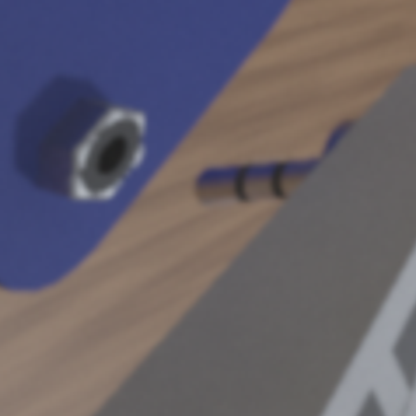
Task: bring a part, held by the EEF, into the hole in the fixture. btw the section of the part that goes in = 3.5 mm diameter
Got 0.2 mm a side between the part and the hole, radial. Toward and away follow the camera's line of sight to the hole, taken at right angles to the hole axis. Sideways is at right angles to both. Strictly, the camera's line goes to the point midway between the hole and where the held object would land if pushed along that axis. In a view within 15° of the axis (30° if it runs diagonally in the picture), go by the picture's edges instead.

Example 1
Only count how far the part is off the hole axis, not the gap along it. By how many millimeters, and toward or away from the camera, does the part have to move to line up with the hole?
1.9 mm away from the camera.
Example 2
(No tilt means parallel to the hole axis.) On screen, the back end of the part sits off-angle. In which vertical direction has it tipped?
Up
